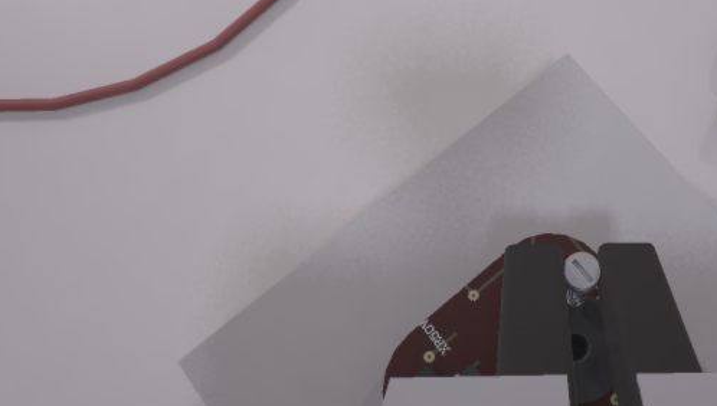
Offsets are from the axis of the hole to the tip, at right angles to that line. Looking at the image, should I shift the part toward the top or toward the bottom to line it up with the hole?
Shift it toward the bottom of the image.
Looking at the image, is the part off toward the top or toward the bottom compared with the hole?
It's off toward the top of the image.
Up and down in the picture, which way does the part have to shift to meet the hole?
Down
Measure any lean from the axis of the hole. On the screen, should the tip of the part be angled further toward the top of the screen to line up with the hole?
Yes
